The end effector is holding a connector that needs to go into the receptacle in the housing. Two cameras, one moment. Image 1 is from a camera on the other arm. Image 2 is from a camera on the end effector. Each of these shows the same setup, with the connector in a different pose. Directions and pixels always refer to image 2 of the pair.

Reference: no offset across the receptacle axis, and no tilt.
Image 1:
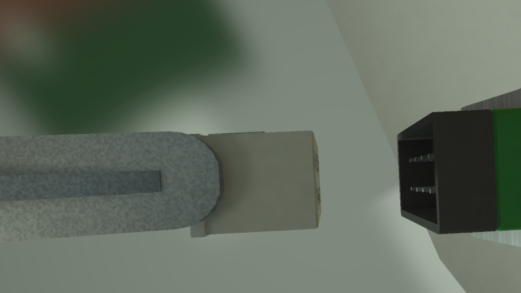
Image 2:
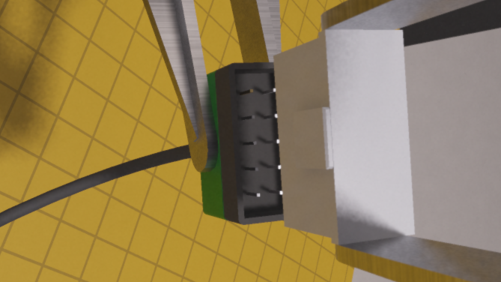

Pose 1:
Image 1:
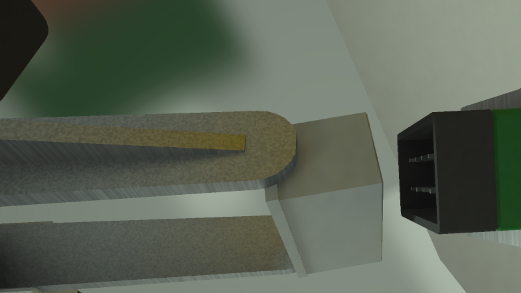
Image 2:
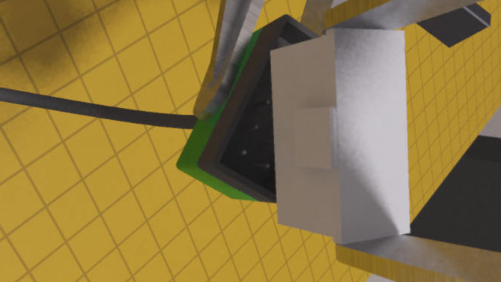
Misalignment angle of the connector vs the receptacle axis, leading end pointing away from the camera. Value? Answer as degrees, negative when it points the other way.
-5
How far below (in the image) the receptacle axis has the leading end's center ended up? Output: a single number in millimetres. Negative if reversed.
6.3
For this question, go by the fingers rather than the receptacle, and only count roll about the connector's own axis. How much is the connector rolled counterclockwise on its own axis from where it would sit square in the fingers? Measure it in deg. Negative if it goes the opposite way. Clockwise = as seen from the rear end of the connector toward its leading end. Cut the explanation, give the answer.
0
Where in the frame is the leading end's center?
(304, 136)
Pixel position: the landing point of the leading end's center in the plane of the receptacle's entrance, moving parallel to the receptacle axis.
(286, 138)
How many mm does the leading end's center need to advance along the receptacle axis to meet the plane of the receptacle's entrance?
6.7 mm
